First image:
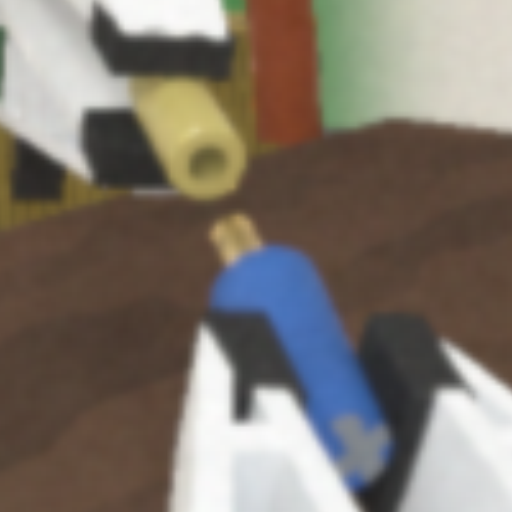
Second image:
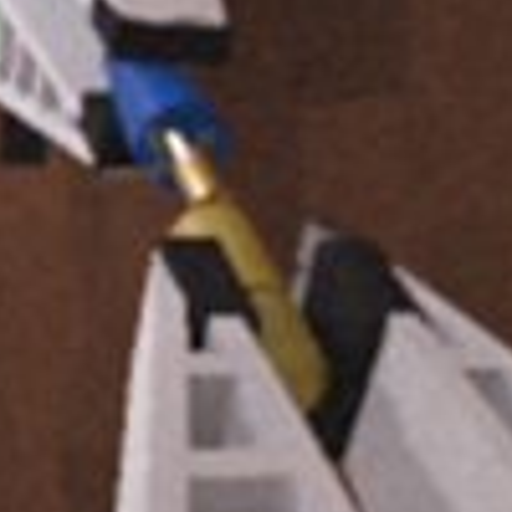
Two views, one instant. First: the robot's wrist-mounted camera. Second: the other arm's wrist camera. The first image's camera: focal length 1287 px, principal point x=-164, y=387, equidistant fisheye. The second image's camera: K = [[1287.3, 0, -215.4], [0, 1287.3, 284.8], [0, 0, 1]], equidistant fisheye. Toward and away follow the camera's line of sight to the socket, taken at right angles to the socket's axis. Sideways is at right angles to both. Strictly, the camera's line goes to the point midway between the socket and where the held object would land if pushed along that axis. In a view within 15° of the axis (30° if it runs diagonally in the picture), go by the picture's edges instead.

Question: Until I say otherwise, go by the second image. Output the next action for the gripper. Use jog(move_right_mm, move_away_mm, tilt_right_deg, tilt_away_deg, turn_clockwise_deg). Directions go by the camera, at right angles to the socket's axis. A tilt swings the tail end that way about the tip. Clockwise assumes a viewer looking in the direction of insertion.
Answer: jog(-2.8, -3.1, 0, 0, 0)
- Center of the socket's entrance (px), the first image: x=207, y=164
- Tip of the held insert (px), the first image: x=231, y=232
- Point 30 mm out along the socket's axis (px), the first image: x=276, y=286
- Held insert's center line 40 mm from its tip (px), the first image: x=334, y=433
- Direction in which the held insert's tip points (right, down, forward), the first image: [0.00, -0.57, 0.82]
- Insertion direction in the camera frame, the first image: [0.00, -0.57, 0.82]
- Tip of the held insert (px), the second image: x=214, y=204
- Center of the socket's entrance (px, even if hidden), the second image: x=208, y=242
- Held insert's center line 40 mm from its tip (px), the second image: x=137, y=68
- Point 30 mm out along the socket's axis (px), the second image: x=145, y=123
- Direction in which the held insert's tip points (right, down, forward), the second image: [0.00, 0.55, -0.83]
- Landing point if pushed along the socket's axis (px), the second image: x=239, y=250
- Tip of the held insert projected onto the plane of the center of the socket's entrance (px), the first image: x=210, y=193
